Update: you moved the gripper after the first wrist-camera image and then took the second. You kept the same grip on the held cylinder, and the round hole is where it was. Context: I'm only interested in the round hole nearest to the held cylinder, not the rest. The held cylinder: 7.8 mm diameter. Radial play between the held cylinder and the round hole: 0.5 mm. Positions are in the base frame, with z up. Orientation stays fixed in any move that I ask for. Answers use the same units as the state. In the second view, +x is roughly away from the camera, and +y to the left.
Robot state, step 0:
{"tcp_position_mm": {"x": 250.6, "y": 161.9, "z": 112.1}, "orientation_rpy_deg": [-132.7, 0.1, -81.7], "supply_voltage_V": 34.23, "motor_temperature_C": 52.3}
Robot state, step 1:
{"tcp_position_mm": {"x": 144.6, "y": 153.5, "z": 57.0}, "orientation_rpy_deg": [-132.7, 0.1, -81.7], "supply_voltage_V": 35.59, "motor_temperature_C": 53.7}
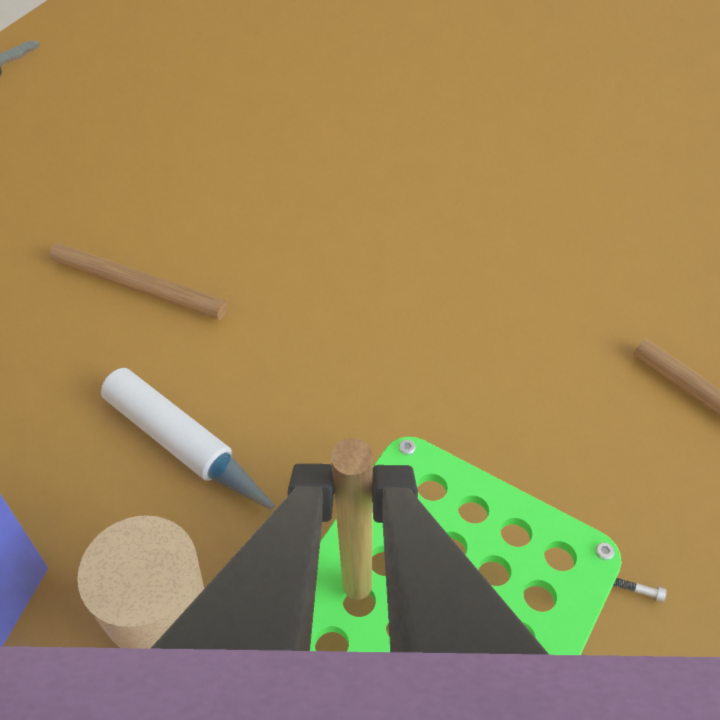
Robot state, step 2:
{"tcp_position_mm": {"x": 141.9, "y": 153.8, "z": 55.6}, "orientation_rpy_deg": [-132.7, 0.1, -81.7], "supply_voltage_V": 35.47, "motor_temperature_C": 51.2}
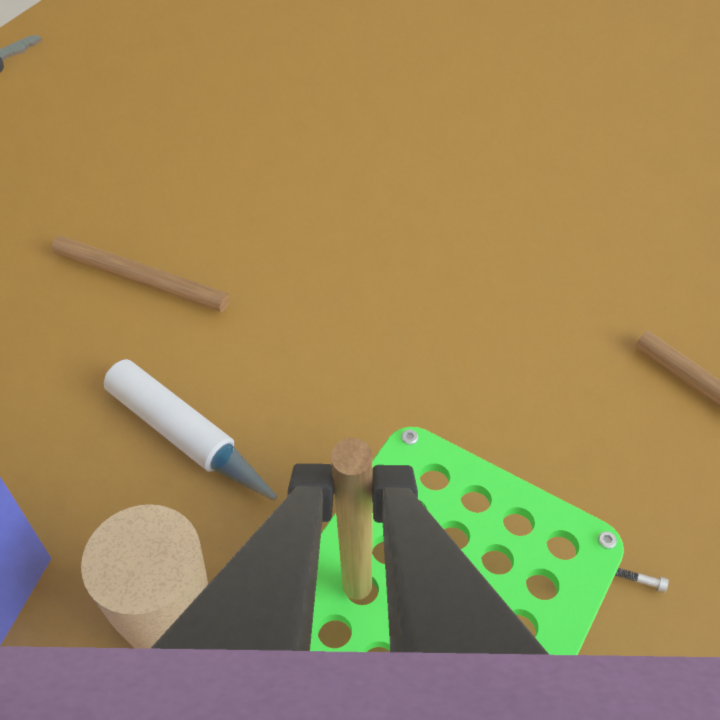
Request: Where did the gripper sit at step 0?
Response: {"x": 250.6, "y": 161.9, "z": 112.1}
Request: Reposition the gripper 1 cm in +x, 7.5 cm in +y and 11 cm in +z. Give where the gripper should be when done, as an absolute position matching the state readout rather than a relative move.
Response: {"x": 151.9, "y": 228.8, "z": 165.6}
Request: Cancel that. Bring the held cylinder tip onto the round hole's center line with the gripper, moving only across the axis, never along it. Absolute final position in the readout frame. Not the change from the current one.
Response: {"x": 141.6, "y": 152.5, "z": 55.6}
